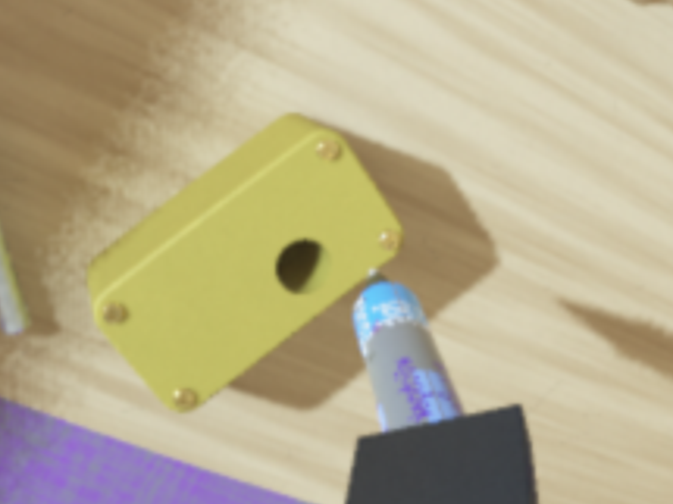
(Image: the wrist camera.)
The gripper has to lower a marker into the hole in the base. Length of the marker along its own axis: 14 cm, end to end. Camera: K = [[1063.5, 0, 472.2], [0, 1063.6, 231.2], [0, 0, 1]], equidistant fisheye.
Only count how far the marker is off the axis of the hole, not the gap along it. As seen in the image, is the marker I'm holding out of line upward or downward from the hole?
upward
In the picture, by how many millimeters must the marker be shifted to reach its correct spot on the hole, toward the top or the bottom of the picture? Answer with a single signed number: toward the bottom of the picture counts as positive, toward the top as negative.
+6.5 mm
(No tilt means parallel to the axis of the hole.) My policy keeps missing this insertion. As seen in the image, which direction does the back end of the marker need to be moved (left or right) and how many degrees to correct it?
Right, 12 degrees
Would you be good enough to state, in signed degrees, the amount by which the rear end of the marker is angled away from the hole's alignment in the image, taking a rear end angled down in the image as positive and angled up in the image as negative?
+3°
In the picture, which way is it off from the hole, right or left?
right
